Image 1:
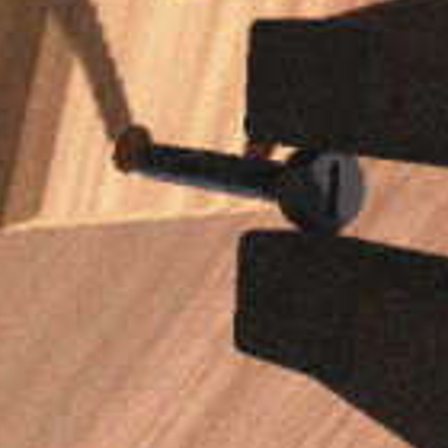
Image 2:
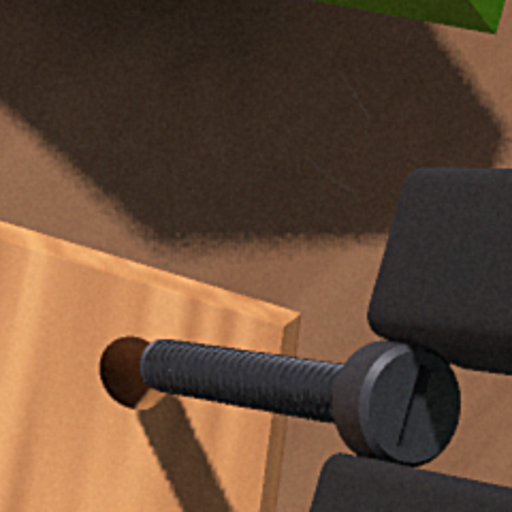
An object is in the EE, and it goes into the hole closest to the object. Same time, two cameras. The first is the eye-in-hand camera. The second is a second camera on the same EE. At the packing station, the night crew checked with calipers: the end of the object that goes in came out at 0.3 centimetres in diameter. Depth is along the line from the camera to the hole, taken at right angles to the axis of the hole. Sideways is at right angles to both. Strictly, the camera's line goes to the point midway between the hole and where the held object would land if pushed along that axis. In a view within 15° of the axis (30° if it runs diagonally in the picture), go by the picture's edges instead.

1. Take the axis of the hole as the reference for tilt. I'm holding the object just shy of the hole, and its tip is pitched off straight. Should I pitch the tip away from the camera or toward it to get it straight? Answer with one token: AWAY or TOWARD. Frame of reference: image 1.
TOWARD
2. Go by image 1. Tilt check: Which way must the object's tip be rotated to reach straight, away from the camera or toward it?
The tip must be rotated 17° toward the camera.
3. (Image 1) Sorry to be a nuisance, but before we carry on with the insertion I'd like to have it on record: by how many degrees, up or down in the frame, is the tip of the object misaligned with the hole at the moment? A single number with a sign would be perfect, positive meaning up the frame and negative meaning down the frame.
-10°
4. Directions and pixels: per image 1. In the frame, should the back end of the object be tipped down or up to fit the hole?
down
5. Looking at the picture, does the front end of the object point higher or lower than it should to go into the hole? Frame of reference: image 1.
lower
